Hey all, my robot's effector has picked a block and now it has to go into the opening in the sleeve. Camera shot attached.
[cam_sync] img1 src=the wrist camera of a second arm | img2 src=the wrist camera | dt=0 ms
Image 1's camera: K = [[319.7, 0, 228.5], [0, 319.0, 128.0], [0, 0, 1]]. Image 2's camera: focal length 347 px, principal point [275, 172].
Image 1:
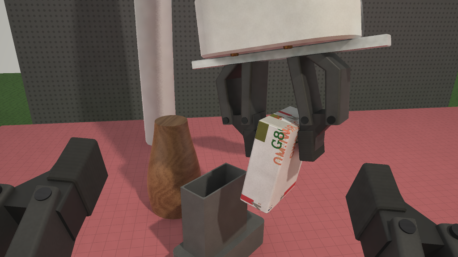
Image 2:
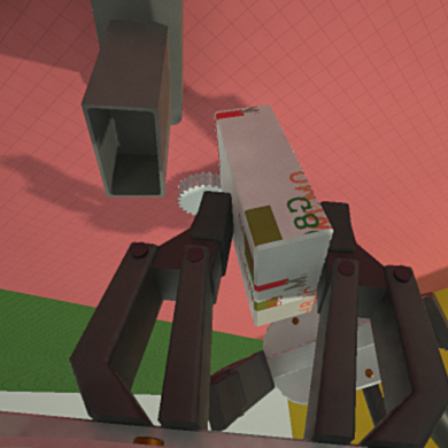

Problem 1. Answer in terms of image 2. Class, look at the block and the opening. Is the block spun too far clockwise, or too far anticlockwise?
anticlockwise
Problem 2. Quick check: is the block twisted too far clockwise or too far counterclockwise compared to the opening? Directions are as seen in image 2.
counterclockwise
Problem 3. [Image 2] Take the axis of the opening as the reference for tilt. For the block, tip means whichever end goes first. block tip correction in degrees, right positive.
8
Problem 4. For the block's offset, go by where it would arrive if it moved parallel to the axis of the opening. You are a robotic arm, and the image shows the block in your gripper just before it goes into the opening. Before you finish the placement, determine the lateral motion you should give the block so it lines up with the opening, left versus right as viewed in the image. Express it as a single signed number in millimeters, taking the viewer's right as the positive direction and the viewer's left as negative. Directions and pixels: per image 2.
-44.0 mm
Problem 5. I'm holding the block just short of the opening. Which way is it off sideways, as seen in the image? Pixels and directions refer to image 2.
Right.
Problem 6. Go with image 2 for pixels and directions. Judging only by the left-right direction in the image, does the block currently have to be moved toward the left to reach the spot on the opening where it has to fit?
Yes
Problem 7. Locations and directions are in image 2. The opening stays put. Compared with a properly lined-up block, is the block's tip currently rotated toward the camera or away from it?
The tip is rotated 6° away from the camera.
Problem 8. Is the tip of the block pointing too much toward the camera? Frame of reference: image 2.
No
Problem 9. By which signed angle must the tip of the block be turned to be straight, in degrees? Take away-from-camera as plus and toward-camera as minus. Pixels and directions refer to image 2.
-6°
